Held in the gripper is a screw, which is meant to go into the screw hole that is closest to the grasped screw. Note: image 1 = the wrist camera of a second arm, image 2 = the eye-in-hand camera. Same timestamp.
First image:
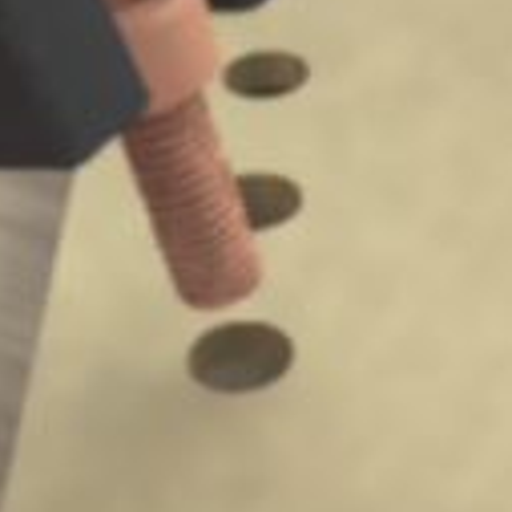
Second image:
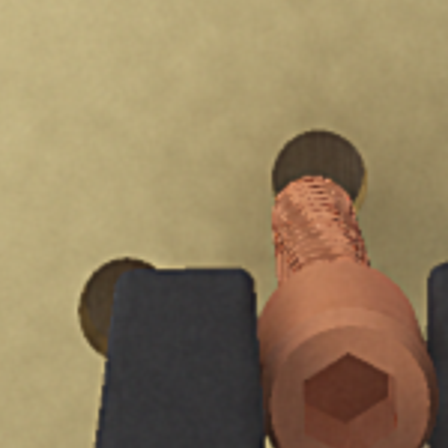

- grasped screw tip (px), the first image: (221, 284)
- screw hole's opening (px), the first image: (240, 355)
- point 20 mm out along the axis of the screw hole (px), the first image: (215, 169)
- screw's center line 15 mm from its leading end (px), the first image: (168, 137)
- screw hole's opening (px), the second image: (319, 180)
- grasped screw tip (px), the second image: (312, 217)
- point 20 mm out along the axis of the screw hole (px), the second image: (331, 235)
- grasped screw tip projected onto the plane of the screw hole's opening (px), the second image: (310, 200)
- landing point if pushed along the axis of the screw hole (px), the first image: (229, 342)
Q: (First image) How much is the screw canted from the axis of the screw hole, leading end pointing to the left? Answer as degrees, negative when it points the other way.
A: -10
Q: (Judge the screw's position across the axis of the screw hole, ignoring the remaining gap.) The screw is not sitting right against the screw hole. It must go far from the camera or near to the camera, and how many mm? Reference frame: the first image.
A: Near to the camera, by 2 mm.
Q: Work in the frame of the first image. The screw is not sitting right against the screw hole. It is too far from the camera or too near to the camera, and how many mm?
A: Too far from the camera, by 2 mm.
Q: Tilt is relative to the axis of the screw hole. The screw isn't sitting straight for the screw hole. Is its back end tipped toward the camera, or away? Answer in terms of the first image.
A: Away
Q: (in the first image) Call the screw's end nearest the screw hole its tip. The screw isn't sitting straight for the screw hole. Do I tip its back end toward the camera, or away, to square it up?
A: Toward
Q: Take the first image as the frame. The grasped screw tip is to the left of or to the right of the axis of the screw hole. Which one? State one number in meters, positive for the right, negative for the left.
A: -0.001
